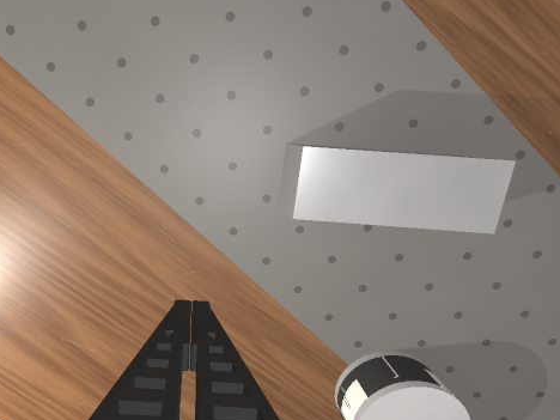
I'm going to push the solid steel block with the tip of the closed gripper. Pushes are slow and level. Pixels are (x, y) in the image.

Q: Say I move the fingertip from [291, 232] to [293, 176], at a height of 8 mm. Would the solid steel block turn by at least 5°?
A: Yes
